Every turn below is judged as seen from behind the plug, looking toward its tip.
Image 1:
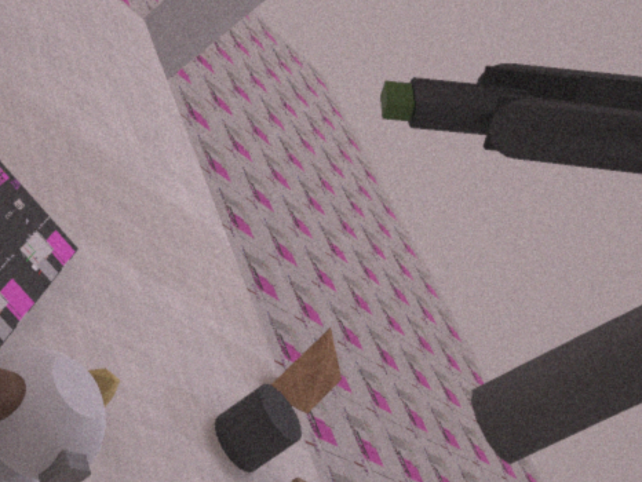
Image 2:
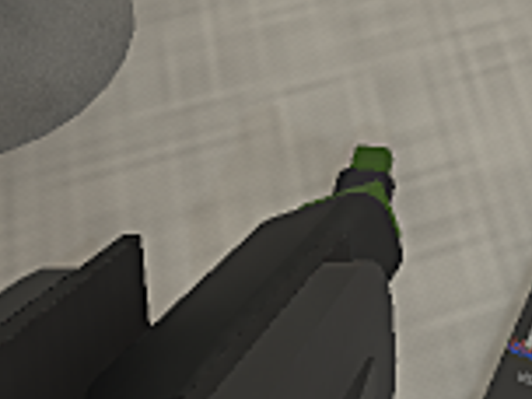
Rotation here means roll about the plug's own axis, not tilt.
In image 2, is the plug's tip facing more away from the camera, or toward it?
away

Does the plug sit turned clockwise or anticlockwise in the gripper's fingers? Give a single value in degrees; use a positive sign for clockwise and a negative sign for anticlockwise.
-17
